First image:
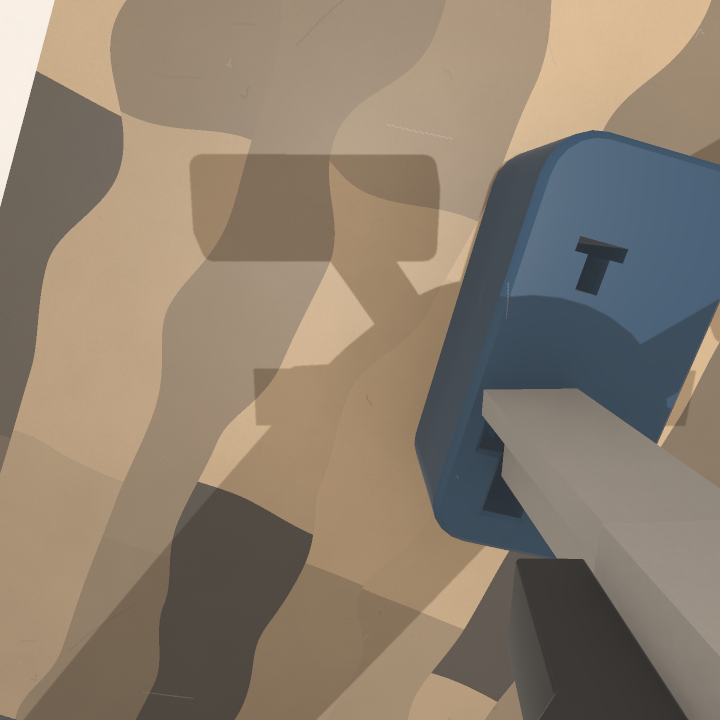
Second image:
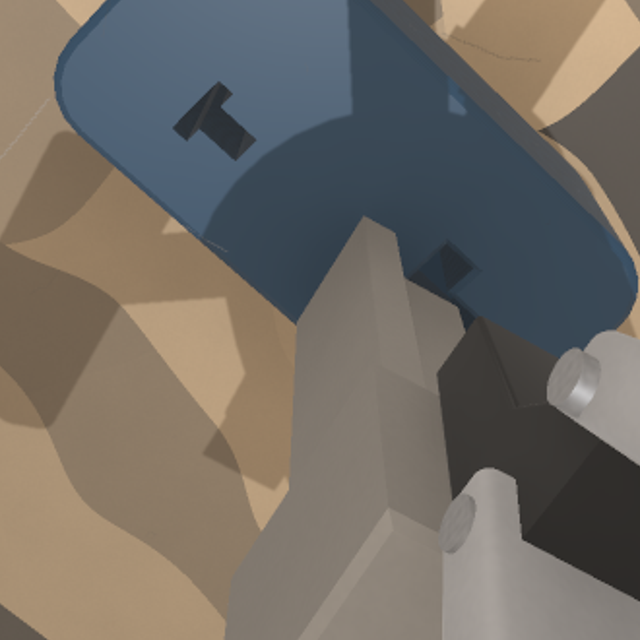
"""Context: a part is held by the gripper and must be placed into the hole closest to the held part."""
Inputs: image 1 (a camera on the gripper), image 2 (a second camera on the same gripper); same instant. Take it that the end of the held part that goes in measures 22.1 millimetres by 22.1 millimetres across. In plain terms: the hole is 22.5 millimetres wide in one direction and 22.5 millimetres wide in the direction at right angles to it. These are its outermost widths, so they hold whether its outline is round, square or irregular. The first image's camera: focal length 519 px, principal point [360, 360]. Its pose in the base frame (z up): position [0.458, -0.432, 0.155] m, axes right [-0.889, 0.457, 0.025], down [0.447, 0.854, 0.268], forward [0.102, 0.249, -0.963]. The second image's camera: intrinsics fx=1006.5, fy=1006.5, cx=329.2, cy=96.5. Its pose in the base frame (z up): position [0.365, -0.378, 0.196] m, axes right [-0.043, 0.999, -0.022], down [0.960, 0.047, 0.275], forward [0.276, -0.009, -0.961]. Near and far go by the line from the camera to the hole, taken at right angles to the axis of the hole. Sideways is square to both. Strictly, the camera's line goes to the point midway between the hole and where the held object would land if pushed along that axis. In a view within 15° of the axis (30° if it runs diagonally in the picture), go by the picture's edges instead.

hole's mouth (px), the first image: [517, 477]
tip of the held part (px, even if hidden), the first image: [524, 431]
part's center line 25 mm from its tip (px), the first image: [573, 485]
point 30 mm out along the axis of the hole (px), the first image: [567, 554]
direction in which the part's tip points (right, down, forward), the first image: [-0.07, -0.28, 0.96]
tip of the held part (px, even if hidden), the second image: [386, 298]
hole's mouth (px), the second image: [445, 331]
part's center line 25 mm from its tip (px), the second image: [397, 373]
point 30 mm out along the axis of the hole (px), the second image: [464, 437]
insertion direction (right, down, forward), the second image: [0.02, -0.27, 0.96]
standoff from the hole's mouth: 0.6 mm
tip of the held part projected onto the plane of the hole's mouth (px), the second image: [386, 296]
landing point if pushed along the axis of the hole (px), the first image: [523, 430]

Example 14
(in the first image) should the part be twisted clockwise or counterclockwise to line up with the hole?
clockwise

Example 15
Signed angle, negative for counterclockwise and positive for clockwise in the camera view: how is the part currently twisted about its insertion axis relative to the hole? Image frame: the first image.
-14°

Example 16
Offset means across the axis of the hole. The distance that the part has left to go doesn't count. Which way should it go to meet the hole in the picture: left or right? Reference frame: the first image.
Left

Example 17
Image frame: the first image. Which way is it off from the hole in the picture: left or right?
Right

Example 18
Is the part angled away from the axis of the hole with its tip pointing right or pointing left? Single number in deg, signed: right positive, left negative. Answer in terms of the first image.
-2

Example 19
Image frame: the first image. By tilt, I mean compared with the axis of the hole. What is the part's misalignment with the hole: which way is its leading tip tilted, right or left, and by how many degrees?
Left, 2 degrees

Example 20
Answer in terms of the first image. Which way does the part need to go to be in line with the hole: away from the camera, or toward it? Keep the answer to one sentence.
It needs to go away from the camera.

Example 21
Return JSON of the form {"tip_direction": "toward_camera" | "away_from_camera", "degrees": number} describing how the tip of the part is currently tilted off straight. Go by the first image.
{"tip_direction": "toward_camera", "degrees": 2}

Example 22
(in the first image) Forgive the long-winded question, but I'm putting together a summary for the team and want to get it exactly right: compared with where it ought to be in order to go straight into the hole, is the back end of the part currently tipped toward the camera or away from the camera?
Away
